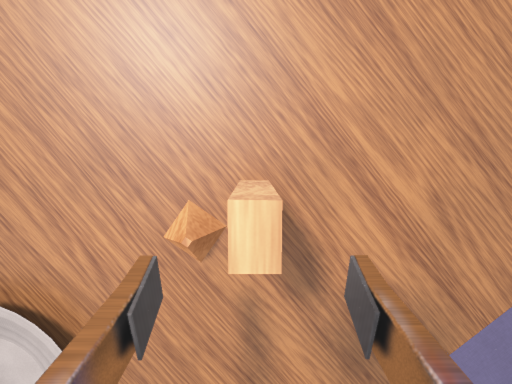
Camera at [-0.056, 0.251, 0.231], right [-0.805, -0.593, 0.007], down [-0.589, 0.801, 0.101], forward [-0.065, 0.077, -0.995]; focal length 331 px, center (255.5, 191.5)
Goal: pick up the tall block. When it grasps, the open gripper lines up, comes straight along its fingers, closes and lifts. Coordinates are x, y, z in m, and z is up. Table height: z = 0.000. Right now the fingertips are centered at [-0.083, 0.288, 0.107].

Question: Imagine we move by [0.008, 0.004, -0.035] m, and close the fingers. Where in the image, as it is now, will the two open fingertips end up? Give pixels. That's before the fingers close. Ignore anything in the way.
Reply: [162, 248] and [309, 247]

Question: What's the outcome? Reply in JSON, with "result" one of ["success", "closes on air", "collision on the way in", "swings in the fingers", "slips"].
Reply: {"result": "success"}

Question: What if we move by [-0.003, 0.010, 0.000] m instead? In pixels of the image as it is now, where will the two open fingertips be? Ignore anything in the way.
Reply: [152, 300] and [337, 299]

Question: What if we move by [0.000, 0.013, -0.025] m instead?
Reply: [159, 280] and [314, 279]
